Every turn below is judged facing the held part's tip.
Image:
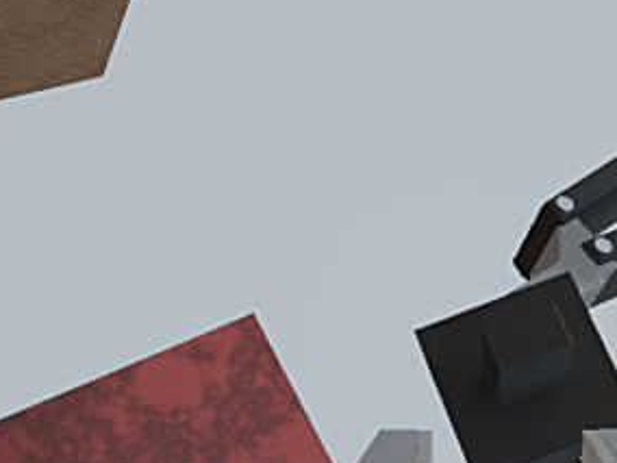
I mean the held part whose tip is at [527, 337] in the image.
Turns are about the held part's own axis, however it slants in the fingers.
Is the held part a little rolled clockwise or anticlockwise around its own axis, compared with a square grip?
Clockwise
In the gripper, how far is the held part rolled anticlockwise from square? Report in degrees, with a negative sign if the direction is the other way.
-16
